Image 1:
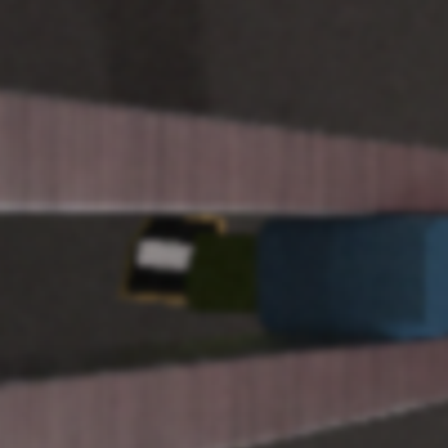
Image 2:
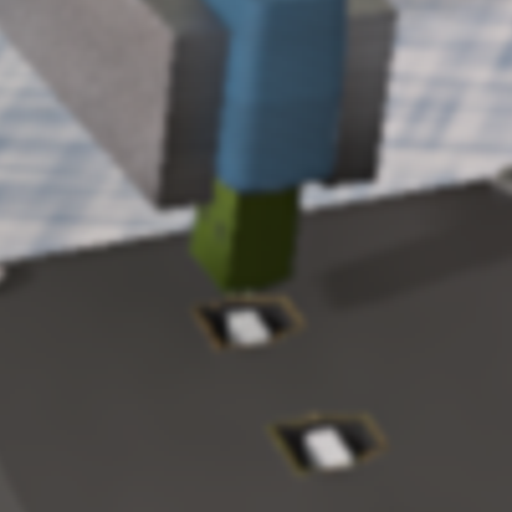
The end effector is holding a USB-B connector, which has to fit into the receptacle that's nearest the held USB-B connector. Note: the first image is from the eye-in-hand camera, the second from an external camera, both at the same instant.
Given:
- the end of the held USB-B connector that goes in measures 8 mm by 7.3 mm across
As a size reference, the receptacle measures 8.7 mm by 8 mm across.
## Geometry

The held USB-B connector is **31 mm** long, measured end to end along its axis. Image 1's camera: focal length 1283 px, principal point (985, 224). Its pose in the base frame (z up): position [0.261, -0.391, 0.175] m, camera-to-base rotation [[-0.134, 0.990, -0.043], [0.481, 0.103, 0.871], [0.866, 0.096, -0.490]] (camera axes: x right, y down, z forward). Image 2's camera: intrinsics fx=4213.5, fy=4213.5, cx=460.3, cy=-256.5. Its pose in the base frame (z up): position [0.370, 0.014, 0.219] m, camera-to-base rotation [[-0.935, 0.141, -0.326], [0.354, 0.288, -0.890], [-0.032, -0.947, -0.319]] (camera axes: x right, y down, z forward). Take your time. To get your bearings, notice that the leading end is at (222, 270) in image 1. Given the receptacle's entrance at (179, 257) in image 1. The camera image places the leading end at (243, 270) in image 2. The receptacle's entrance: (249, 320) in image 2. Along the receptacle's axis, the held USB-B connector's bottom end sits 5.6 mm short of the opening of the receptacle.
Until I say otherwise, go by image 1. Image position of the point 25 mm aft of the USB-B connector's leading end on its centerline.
(425, 274)

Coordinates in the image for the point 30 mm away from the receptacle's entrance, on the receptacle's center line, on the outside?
(375, 295)

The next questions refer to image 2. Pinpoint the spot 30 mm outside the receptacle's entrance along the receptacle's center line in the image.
(233, 16)

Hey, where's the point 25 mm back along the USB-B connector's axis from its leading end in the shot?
(270, 26)

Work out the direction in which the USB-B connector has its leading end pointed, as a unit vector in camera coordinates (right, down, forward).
[-0.12, 0.91, 0.39]

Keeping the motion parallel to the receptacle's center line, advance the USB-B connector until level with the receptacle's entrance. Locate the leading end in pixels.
(246, 326)

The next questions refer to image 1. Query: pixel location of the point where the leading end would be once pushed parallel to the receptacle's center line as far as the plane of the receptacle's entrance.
(189, 264)

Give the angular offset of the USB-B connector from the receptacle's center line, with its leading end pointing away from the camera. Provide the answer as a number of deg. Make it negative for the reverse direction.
-7

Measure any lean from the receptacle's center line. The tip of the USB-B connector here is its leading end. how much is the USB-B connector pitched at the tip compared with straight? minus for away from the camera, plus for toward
+7°

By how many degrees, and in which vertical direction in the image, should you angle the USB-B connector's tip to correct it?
7° up

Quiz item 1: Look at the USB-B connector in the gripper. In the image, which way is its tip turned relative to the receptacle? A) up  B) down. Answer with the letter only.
B

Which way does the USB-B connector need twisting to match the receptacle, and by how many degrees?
Clockwise, 7°

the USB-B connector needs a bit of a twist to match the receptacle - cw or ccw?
cw

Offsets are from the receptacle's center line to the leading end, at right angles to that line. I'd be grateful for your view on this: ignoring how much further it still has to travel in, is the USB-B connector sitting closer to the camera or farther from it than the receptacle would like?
farther

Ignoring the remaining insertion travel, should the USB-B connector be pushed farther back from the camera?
No.

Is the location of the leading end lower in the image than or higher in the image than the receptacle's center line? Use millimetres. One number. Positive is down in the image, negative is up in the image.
0.5

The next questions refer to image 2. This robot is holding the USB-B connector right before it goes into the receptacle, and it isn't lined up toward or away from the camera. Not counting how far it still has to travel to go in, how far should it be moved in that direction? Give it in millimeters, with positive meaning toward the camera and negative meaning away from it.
-1.2 mm

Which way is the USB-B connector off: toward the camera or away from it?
Toward the camera, 1.2 mm.
